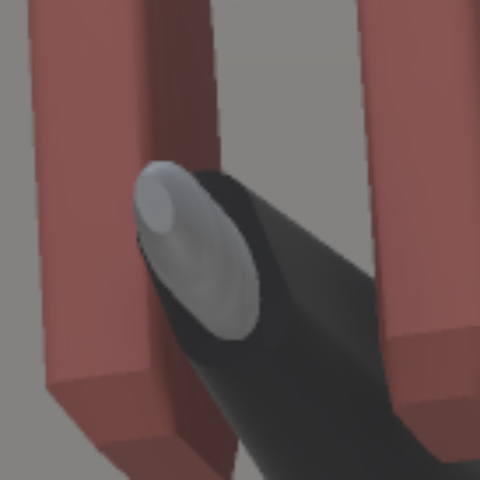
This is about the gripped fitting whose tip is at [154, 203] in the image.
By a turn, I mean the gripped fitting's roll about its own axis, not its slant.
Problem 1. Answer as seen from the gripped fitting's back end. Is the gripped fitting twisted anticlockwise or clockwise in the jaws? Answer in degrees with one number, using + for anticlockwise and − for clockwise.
-18
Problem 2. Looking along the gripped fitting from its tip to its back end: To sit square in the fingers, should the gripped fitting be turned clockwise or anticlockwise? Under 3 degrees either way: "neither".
clockwise
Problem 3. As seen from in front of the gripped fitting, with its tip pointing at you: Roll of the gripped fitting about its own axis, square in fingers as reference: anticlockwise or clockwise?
anticlockwise
